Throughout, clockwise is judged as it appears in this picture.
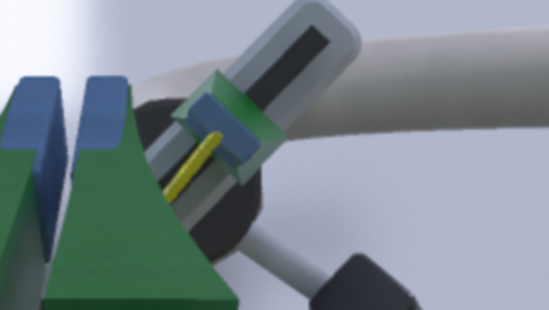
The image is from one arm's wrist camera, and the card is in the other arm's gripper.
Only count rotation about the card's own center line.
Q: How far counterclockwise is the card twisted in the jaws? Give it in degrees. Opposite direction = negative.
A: +6
